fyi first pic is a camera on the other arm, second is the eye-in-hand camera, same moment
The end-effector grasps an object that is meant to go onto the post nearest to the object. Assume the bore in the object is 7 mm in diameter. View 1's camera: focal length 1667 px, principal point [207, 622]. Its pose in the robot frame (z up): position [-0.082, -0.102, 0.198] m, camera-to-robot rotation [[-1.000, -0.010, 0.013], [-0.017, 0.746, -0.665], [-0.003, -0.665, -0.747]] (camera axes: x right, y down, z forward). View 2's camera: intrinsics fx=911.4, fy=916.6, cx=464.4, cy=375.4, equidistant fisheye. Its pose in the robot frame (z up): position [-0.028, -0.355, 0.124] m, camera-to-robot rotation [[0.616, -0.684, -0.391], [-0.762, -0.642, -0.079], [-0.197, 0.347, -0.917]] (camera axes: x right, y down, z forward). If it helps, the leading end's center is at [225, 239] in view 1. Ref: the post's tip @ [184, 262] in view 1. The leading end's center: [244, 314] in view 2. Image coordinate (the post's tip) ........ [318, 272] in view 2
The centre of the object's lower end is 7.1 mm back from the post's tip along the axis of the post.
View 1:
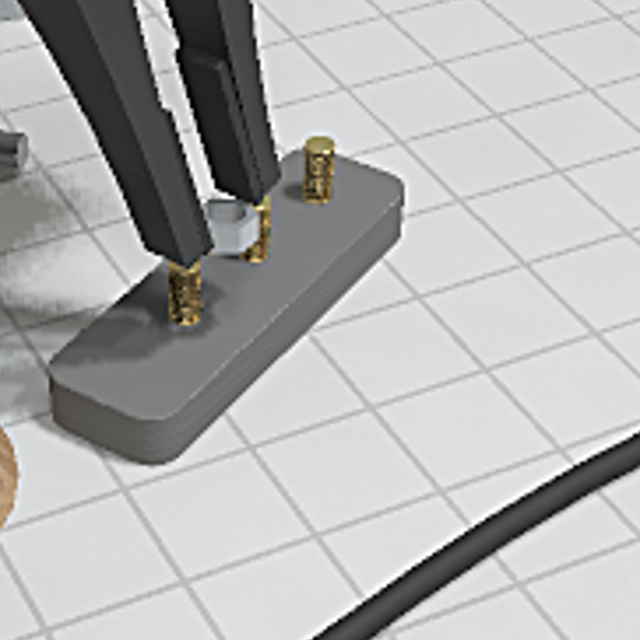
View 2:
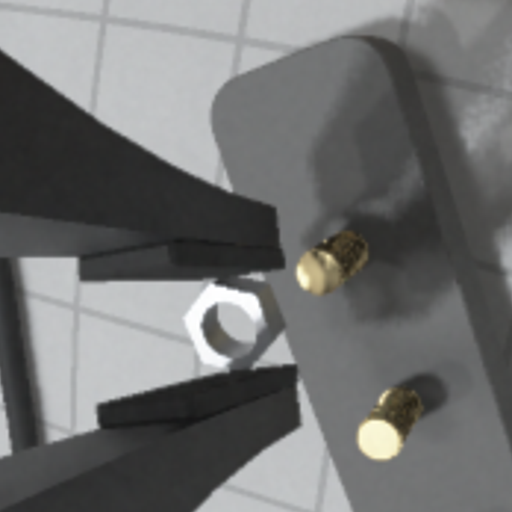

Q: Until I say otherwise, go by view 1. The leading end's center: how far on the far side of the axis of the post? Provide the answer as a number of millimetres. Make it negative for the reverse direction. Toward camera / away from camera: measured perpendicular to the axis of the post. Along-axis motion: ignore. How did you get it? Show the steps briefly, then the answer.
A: View 1: leading end at [225, 239], post at [184, 262]
View 2: leading end at [244, 314], post at [318, 272]
Let g be the gap along the axis, d the offset away from view 1's camera, and s the offset to the right in view 1
s ≈ 7.1 mm
In view 1 it looks 3.7 mm out along the axis: 0.81 g + 0.59 d - 0.01 s = 3.7
In view 2 it looks -1.1 mm across the axis (down is positive): 0.96 d + 0.3 s = -1.1
Solving: g = 7.1 mm, d = -3.4 mm
=> -3.4
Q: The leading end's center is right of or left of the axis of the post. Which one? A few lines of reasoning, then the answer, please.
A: Leading end at [225, 239], post at [184, 262]
Gap along the axis ≈ 7.1 mm
Pushed straight on, it lands at [225, 273]
Its miss has a component of 40.7 px right
Scale that way ≈ 5.75 px/mm
Offset = 40.7 / 5.75 = 7.1 mm
=> Right
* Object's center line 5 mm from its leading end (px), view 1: [225, 213]
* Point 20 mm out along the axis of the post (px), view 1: [182, 163]
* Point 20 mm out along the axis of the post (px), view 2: [251, 321]
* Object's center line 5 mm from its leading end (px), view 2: [228, 329]
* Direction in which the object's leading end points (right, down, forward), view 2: [0.14, -0.40, 0.91]
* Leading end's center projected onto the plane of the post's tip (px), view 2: [267, 298]
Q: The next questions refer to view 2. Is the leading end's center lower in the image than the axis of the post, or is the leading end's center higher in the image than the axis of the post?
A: Lower
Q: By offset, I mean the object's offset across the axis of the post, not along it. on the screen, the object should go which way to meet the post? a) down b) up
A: b
